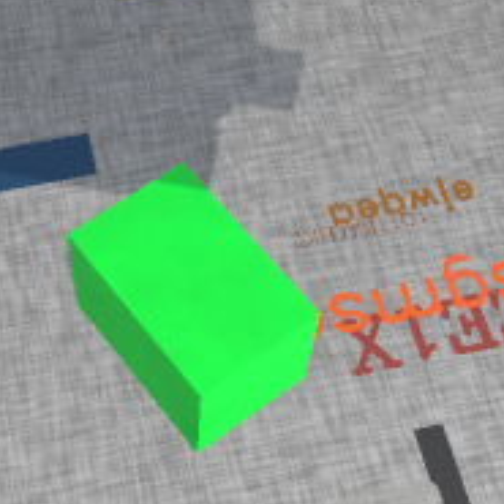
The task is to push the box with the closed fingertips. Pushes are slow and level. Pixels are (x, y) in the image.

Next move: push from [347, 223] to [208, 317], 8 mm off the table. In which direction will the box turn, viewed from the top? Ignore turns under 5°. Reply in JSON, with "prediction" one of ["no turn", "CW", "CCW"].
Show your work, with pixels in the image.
In the image, it goes mostly left.
The center of mass is at [190, 308]. Projected to the push's height, it's at [189, 329].
The push's line passes through the center of mass.
Pushing left, through the center of mass, slides it with almost no turn.
Answer: {"prediction": "no turn"}
